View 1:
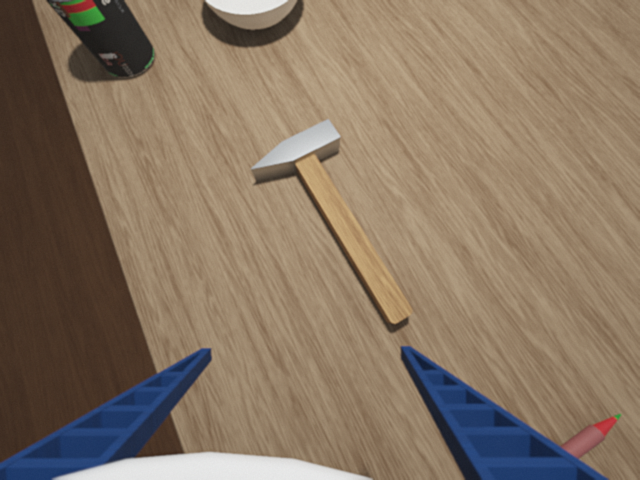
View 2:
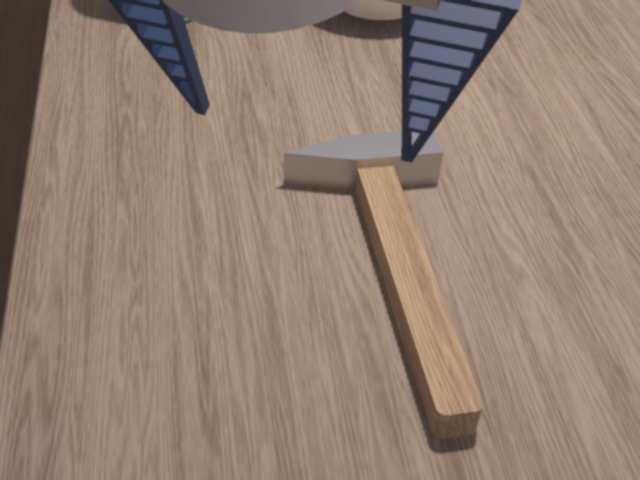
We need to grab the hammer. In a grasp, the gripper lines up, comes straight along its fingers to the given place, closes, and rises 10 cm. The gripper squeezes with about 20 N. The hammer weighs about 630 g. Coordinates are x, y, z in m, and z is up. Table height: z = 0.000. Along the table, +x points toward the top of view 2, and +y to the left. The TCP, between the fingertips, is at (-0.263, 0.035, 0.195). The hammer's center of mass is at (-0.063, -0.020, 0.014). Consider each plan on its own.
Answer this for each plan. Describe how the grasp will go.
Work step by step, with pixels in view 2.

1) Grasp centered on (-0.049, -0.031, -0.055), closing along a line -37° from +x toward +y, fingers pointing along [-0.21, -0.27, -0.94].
Open fingertips: (354, 259) and (414, 203)
Their height above the table: -0.055 m
Way in: a finger hits the hammer at (323, 154).
Answer: A finger hits the hammer on the way in.

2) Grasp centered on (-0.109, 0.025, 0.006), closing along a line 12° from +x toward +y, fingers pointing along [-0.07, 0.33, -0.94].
Open fingertips: (303, 183) and (327, 264)
Their height above the table: 0.006 m
Way in: a finger hits the hammer at (318, 156).
Answer: A finger hits the hammer on the way in.
